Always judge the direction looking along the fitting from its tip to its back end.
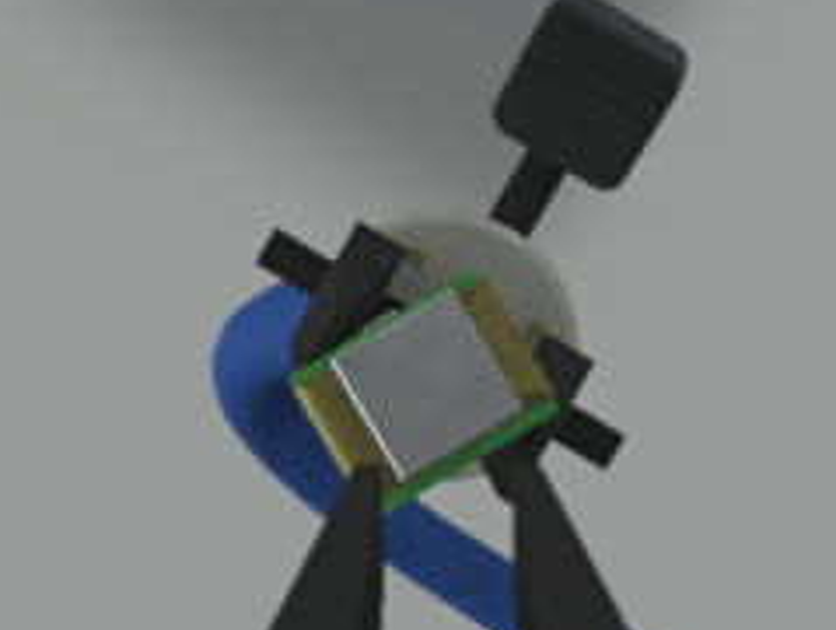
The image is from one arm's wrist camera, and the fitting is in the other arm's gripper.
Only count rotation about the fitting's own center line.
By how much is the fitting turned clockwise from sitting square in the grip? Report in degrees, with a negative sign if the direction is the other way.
29

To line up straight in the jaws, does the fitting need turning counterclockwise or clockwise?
counterclockwise
